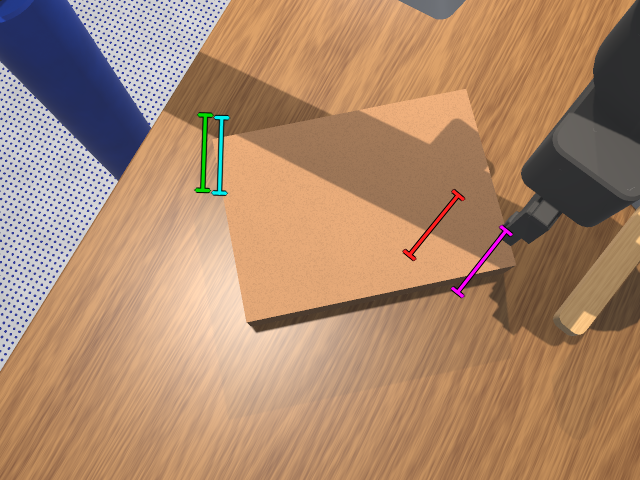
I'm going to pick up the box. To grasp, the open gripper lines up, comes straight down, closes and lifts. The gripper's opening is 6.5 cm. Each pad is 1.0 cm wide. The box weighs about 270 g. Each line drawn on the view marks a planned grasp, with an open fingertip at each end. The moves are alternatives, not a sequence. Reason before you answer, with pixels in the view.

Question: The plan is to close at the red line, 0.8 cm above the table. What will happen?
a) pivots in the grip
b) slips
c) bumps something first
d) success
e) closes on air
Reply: Open fingertips: (409, 255) and (458, 195)
Way in: a finger hits the box at (408, 244).
Answer: c

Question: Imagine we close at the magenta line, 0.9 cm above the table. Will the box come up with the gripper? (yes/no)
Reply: Open fingertips: (457, 292) and (506, 230)
Way in: clear.
The fingers overlap it by 2.5 cm from their tips.
They meet a corner or a slope.
That's too steep for friction to hold.
Answer: no
